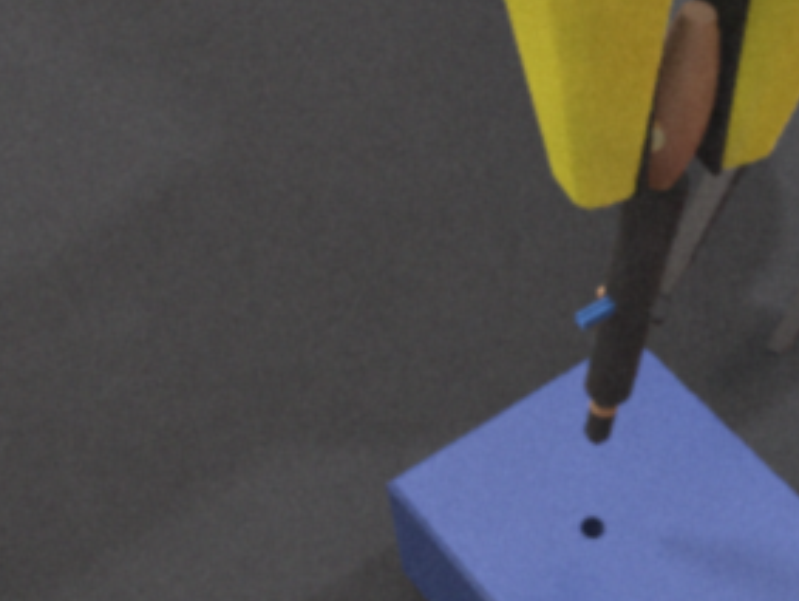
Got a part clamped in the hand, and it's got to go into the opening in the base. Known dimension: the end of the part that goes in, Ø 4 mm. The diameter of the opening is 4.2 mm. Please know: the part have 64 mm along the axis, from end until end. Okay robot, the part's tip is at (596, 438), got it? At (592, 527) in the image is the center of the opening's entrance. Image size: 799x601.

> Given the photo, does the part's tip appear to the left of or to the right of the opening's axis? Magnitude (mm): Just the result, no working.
1.8 mm left
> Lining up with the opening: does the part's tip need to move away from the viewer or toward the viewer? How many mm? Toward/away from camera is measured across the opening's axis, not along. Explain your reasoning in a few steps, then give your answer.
Bottom at (596, 438), opening at (592, 527)
Gap along the axis ≈ 21.7 mm
Pushed straight in, it lands at (584, 513)
Its miss has a component of 12.6 px away from the viewer
Scale that way ≈ 5.17 px/mm
Offset = 12.6 / 5.17 = 2.4 mm
Answer: 2.4 mm toward
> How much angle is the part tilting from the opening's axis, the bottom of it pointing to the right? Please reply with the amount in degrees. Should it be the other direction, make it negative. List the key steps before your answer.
Bottom at (596, 438)
50 mm back along its center line: (666, 146)
If it were straight, that would be at (642, 145)
The difference has a component of 23.4 px to the right
At about 10.02 px/mm, that's 23.4 / 10.02 = 2.3 mm
Its top leans asin(2.3 / 50) = 3° that way, so its bottom points to the left
Answer: -3
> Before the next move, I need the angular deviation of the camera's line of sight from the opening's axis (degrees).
30
